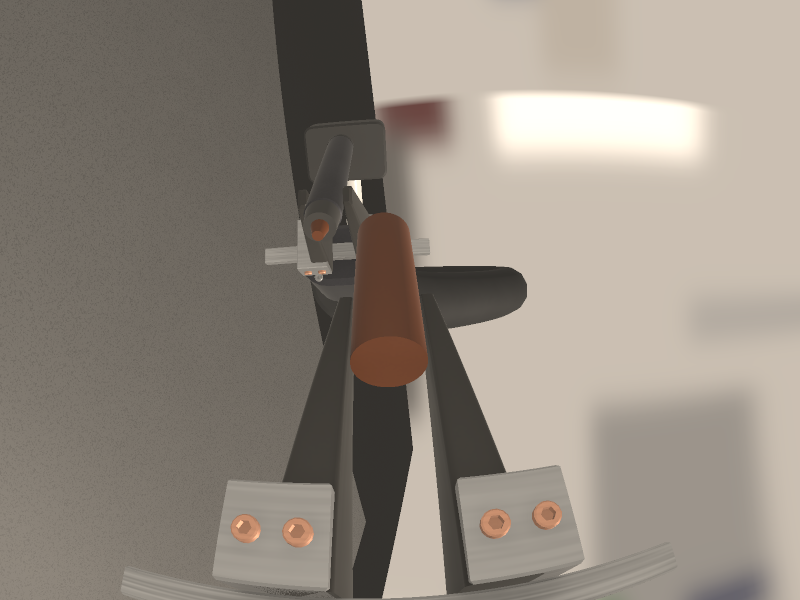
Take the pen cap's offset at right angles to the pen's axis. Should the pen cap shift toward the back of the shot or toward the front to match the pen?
Toward the back

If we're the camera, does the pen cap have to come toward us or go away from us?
away from us

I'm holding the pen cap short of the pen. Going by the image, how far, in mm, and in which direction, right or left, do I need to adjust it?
23.0 mm, left

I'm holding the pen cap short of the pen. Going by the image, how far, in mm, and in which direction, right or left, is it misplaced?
23.0 mm, right
